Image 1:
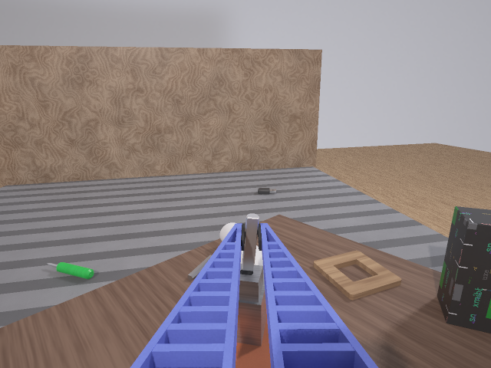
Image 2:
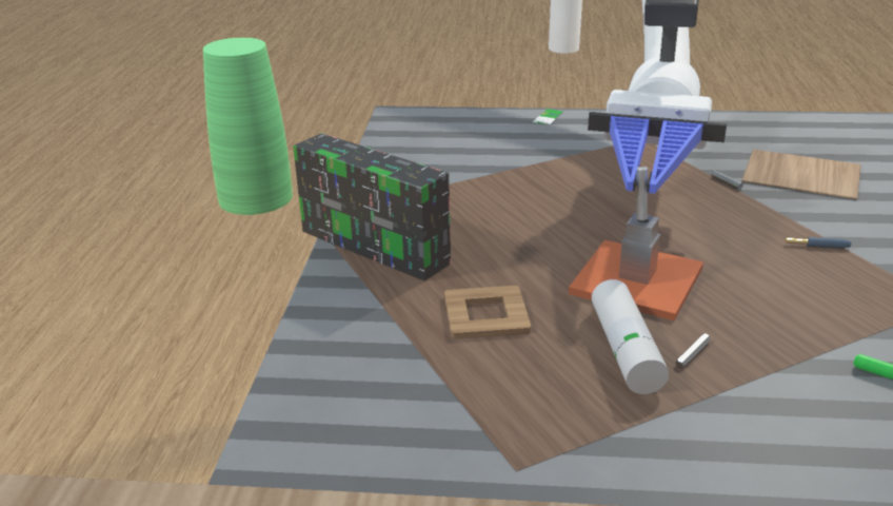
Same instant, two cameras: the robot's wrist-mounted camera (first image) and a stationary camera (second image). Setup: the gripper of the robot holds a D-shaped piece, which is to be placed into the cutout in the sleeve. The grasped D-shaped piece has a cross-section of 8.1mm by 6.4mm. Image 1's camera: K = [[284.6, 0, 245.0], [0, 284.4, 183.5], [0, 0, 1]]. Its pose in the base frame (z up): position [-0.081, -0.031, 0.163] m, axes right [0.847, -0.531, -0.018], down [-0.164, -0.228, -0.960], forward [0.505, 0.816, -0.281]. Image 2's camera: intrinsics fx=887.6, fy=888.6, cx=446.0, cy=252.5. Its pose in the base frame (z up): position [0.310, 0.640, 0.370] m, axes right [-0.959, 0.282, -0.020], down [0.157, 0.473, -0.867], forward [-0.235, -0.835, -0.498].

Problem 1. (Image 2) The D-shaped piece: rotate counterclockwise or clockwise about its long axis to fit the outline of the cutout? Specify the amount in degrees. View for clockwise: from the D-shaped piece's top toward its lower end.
Hard to tell from this view: somewhere between 29° clockwise and 4° counterclockwise. A closer look or another angle would help.
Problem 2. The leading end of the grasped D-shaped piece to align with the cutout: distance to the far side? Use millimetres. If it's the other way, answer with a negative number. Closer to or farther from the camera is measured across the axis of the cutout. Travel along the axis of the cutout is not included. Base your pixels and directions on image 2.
1.0
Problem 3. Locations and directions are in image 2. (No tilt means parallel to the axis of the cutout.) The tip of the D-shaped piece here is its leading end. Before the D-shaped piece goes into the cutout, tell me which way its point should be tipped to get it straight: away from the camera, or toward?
Away
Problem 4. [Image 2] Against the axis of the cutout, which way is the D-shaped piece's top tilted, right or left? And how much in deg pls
5° left
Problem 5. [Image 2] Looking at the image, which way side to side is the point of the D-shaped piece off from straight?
Right
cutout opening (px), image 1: [246, 272]
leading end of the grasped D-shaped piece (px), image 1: [247, 268]
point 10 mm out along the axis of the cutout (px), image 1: [246, 258]
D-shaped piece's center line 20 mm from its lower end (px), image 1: [250, 243]
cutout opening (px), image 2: [643, 220]
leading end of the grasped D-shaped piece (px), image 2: [641, 218]
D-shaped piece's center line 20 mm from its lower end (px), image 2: [642, 193]
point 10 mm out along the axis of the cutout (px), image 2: [644, 208]
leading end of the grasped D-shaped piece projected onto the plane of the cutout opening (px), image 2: [641, 220]
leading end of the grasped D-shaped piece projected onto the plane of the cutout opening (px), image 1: [247, 271]
